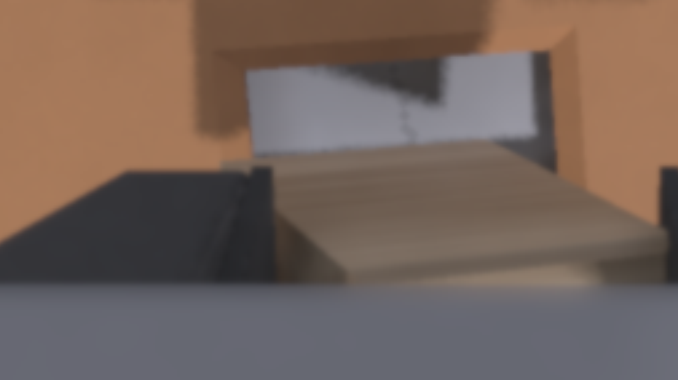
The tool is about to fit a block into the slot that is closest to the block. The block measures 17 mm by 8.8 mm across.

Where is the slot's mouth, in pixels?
[402, 153]
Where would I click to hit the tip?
[353, 216]
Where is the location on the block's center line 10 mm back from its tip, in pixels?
[407, 257]
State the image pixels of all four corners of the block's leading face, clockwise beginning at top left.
[229, 169], [470, 148], [471, 261], [232, 288]
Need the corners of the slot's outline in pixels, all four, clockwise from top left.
[240, 75], [550, 53], [562, 230], [257, 250]
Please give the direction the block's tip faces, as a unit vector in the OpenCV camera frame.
[-0.36, -0.12, 0.93]
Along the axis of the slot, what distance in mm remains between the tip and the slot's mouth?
Can't tell exactly from nearly end-on: about 3 to 15 mm. A side view would help.
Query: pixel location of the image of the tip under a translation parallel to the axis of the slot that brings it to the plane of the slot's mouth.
[359, 193]
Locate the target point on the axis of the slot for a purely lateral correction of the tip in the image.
[398, 175]
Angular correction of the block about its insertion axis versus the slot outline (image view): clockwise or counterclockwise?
counterclockwise
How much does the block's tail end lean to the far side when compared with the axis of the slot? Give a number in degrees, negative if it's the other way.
-7
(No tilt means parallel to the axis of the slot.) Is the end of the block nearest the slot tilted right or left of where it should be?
left
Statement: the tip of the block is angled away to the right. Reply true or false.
false
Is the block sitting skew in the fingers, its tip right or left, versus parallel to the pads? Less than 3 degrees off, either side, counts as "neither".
Left
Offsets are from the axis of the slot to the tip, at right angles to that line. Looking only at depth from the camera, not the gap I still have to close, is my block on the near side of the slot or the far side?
It's on the far side.
